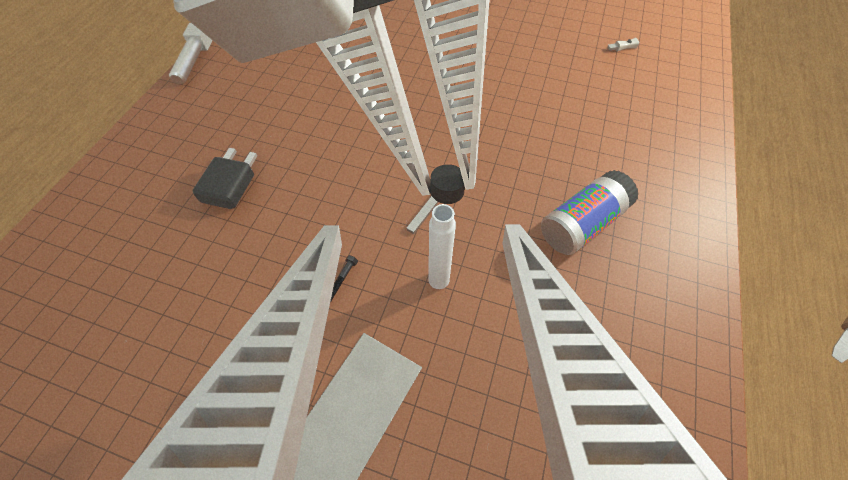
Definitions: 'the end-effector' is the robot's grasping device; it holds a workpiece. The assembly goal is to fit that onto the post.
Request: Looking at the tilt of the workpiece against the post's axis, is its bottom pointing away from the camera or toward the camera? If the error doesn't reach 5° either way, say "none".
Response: none

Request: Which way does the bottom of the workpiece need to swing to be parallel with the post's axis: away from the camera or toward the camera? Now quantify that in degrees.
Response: away, 3°

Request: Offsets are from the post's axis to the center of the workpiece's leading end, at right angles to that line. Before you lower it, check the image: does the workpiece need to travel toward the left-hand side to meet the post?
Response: Yes

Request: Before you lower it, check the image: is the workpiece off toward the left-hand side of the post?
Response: No

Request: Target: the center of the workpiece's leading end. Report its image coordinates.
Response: [447, 191]

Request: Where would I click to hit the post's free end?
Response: [443, 213]

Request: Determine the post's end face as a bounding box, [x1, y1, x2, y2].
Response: [431, 203, 454, 222]

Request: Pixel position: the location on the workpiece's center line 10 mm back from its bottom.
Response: [448, 179]

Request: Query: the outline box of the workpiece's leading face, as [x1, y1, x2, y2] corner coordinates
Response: [430, 178, 464, 204]

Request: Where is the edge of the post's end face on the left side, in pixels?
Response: [431, 212]

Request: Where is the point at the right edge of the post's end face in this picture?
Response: [454, 213]

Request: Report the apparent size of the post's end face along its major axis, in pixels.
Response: 22 px

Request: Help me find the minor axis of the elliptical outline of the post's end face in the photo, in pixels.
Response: 18 px

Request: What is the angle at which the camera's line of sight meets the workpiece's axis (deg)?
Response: 40°

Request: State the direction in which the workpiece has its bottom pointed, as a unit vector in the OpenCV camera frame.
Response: [0.00, 0.55, 0.84]

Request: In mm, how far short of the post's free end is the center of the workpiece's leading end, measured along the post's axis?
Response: 23.6 mm

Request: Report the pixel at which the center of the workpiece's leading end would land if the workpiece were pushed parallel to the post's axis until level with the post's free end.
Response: [445, 213]

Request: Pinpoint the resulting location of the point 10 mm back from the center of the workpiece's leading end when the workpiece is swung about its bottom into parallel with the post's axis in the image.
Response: [448, 180]
